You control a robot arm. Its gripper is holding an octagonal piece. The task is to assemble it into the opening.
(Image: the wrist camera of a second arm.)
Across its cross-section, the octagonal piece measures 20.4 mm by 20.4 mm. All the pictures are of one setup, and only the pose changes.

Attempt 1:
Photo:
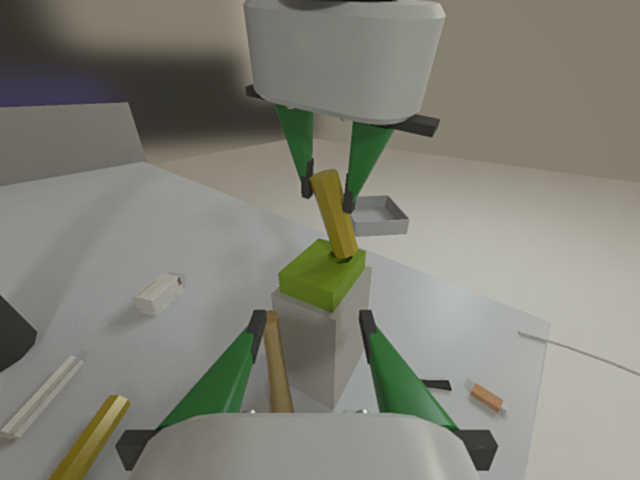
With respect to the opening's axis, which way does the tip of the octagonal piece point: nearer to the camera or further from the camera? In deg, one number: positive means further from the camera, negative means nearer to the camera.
2
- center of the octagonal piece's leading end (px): (345, 250)
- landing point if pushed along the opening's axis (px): (345, 256)

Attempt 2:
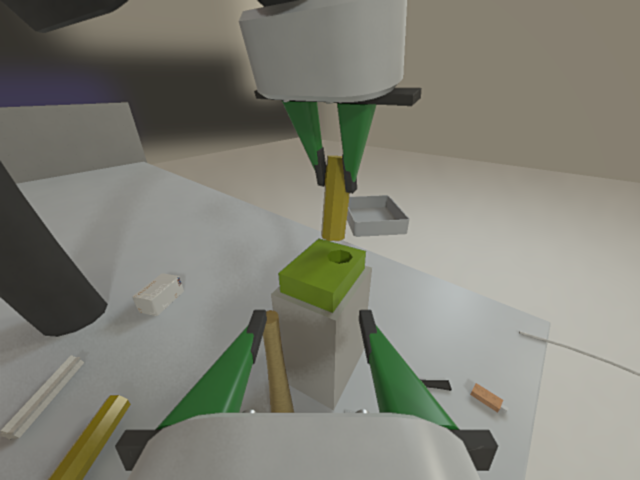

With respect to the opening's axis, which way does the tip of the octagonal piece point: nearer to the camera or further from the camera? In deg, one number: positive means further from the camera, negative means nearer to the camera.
-9
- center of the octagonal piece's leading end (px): (332, 237)
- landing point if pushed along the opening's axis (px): (332, 247)

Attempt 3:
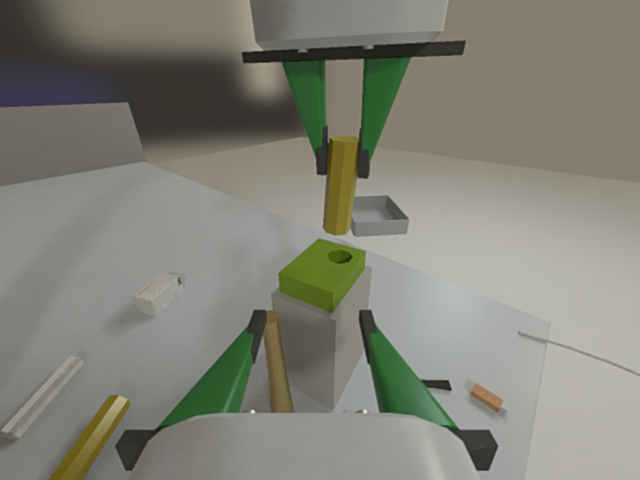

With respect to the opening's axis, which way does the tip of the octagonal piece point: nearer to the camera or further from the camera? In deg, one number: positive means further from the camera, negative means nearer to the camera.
2
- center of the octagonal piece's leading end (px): (336, 228)
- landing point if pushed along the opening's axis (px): (335, 259)

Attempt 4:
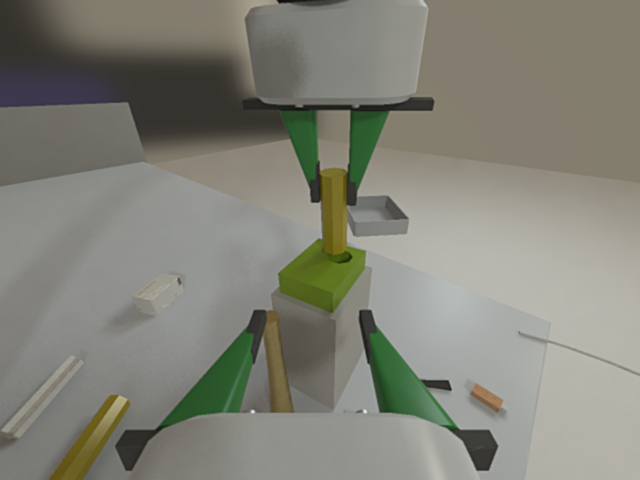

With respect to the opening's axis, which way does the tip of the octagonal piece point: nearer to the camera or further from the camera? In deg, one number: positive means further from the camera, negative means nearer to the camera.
4
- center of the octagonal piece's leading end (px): (334, 247)
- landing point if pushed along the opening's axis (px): (334, 250)

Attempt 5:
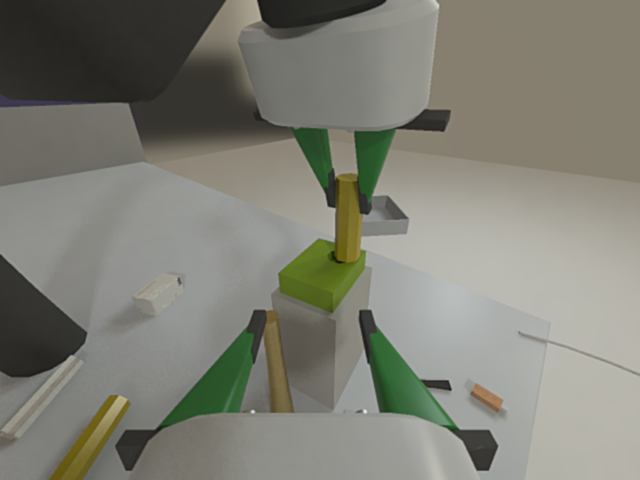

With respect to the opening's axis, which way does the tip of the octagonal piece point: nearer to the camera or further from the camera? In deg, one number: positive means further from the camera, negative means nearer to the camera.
0
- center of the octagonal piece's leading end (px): (347, 255)
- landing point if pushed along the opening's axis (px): (347, 256)

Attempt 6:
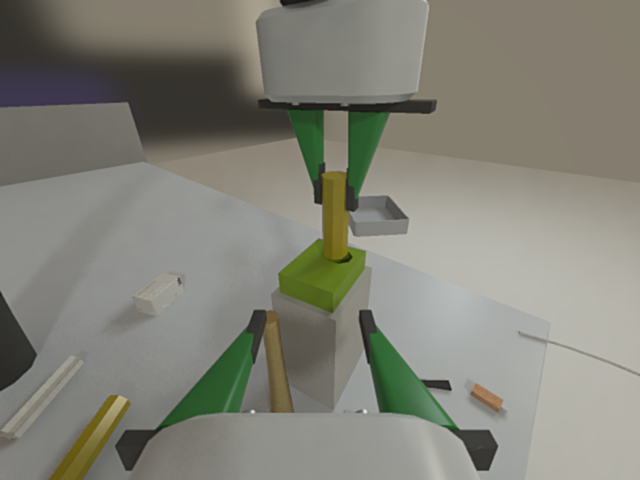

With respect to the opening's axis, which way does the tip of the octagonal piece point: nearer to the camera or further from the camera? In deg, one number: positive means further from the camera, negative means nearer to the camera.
2
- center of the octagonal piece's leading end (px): (334, 252)
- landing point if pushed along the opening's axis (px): (334, 254)

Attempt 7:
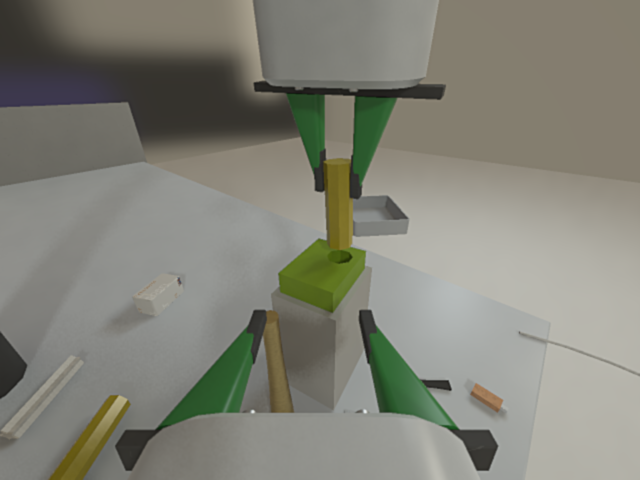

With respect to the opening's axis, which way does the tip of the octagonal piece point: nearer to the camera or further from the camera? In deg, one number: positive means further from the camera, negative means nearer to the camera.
-1
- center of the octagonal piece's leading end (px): (339, 243)
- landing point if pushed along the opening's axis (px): (339, 255)

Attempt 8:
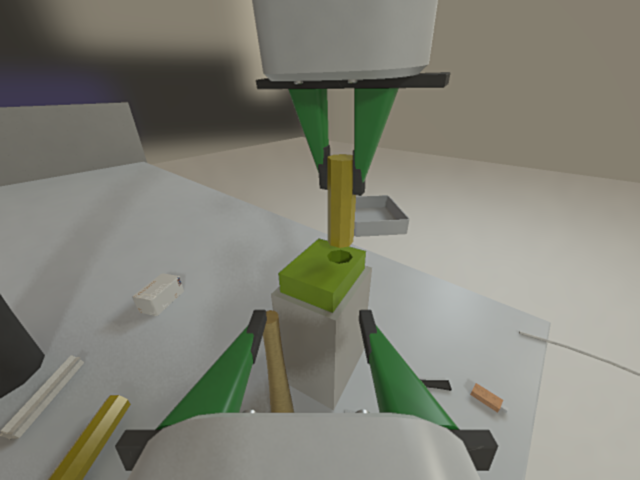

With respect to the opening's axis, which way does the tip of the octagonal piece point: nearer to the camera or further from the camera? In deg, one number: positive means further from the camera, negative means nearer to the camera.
0
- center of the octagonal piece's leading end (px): (340, 241)
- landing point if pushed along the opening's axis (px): (339, 256)
